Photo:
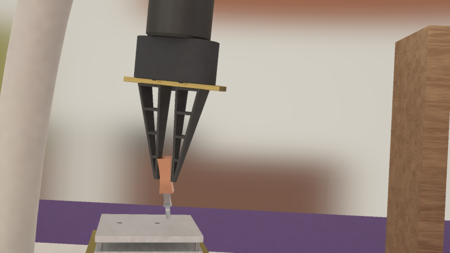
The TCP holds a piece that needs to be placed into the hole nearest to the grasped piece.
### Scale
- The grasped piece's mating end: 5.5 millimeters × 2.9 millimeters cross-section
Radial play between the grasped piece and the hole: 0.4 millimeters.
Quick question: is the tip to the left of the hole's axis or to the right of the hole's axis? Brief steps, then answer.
Tip at [168, 218], hole at [157, 223]
Gap along the axis ≈ 4.7 mm
Pushed straight in, it lands at [168, 222]
Its miss has a component of 10.7 px to the right
Scale that way ≈ 0.85 px/mm
Offset = 10.7 / 0.85 = 12.6 mm
Answer: right
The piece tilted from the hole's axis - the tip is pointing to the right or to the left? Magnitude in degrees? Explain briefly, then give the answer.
Tip at [168, 218]
50 mm back along its center line: [165, 178]
If it were straight, that would be at [170, 176]
The difference has a component of 4.3 px to the left
At about 0.85 px/mm, that's 4.3 / 0.85 = 5.1 mm
Its upper end leans asin(5.1 / 50) = 6° that way, so its tip points to the right
Answer: right, 6°
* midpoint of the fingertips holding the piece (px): [165, 180]
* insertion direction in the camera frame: [-0.05, 1.00, 0.00]
